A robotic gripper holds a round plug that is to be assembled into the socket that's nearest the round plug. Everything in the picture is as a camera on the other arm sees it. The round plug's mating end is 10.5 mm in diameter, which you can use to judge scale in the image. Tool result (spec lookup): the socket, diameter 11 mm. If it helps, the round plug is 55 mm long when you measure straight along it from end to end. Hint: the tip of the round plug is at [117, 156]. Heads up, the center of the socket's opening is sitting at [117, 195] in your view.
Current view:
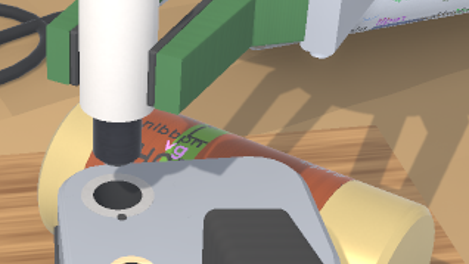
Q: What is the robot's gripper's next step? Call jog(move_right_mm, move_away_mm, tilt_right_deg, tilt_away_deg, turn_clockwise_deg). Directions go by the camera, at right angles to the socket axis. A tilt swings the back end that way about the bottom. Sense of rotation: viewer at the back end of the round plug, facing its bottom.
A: jog(0.2, 0.0, 0, -1, 0)

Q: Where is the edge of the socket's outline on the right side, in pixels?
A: [142, 195]

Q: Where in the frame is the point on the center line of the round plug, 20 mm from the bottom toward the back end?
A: [117, 77]

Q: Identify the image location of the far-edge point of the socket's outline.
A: [117, 180]

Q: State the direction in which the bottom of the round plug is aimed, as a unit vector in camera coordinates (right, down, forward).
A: [0.03, 0.86, 0.52]

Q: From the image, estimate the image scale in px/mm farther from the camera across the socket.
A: 2.7

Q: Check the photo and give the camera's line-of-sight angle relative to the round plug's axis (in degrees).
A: 56

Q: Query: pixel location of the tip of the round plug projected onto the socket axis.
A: [117, 156]

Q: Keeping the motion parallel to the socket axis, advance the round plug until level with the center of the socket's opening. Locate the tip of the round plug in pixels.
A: [116, 195]
